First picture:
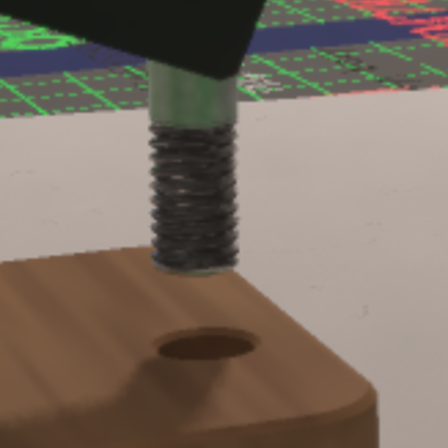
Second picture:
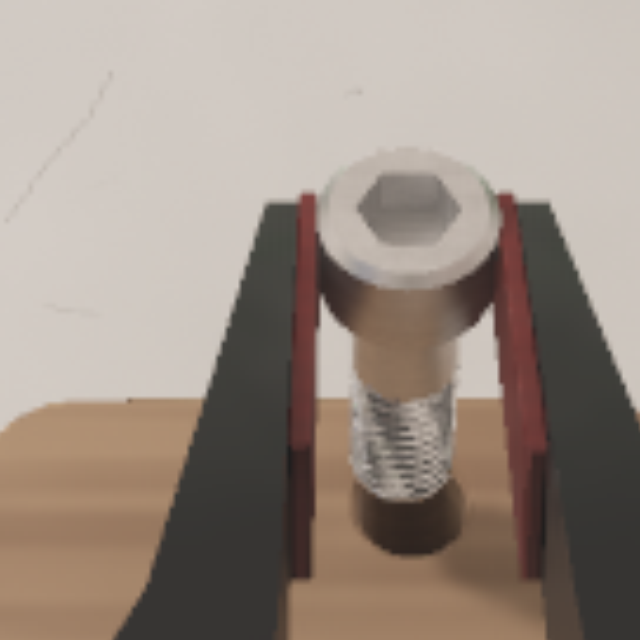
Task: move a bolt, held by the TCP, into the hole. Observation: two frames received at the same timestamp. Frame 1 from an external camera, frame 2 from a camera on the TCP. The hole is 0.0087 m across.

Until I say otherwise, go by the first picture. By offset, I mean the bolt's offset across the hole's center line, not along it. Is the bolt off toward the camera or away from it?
away
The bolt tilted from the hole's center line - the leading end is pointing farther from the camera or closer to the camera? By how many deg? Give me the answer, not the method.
0°
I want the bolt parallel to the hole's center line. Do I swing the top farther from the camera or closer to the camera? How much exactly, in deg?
0°
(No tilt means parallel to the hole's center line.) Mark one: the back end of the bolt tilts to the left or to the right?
right
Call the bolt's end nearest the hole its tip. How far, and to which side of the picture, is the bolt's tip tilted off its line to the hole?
2° to the left
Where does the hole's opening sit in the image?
(205, 343)
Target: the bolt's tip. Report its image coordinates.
(195, 265)
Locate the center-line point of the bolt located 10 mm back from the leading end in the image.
(193, 154)
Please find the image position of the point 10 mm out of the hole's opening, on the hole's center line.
(201, 235)
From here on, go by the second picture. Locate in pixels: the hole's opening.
(411, 504)
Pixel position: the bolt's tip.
(402, 460)
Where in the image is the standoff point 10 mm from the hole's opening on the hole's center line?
(412, 435)
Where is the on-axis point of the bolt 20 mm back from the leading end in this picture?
(406, 301)
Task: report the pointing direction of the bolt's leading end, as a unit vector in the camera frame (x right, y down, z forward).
[0.02, 0.67, 0.74]
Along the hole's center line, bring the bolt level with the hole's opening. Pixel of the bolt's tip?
(402, 509)
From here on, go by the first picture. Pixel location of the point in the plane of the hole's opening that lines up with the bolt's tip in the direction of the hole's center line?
(198, 341)
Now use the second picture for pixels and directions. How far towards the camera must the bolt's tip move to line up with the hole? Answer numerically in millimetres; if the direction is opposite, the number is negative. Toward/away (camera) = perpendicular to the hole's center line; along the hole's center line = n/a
-0.4
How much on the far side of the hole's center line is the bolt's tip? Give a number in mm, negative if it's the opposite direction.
-0.4
